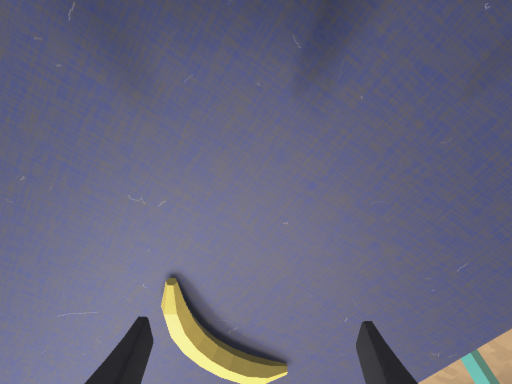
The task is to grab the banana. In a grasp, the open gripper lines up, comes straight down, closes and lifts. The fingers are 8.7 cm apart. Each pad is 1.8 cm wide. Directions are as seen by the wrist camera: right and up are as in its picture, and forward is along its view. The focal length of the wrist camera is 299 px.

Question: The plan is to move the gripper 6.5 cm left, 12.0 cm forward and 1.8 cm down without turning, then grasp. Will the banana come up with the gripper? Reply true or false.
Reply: true
